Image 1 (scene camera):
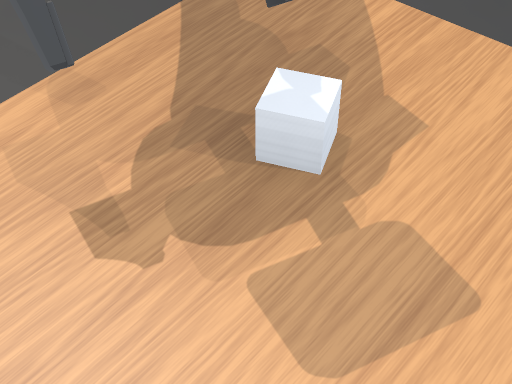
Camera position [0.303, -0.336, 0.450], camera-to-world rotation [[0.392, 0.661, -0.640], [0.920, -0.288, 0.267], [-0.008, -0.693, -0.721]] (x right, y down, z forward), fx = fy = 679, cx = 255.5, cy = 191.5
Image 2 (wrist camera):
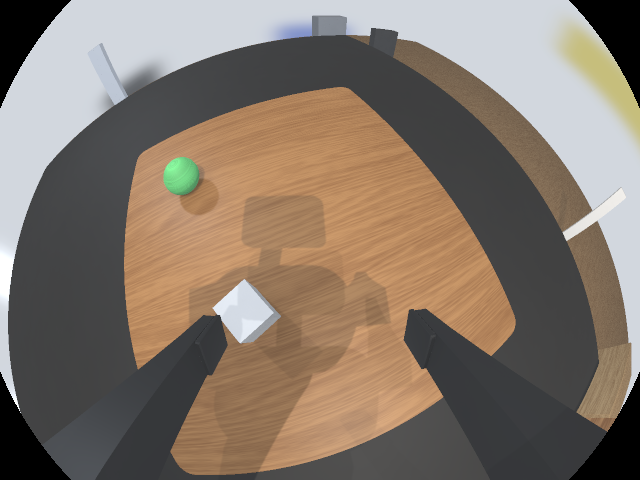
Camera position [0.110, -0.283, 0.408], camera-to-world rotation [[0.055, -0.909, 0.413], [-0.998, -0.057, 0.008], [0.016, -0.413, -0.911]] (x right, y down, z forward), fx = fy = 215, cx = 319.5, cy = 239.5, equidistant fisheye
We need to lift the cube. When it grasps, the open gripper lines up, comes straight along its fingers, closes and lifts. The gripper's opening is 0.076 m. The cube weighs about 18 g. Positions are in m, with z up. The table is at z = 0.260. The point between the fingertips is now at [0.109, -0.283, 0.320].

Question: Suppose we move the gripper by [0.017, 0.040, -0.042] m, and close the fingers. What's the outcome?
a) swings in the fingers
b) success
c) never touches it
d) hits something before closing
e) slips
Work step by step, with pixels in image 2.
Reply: Open fingertips: [199, 296] and [313, 298]
Their height above the table: 0.018 m
Way in: clear.
The fingers overlap it by 0.016 m from their tips.
Width at the pads: 0.037 m
Once gripped, the pads press on it head-on.
Weight: about 18 g
Center of mass: [248, 313]
The pads can hold that.
Answer: b

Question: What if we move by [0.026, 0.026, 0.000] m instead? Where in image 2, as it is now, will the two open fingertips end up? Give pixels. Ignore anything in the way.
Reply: [186, 266] and [346, 265]

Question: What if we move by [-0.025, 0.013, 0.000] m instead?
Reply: [194, 377] and [374, 383]

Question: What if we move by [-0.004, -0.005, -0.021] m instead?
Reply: [250, 339] and [399, 333]

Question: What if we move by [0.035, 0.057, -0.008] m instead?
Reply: [157, 250] and [281, 248]

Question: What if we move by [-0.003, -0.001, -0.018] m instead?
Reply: [240, 338] and [394, 333]

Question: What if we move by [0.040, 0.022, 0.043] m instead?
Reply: [149, 188] and [378, 171]

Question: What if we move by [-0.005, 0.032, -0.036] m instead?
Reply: [200, 330] and [325, 335]
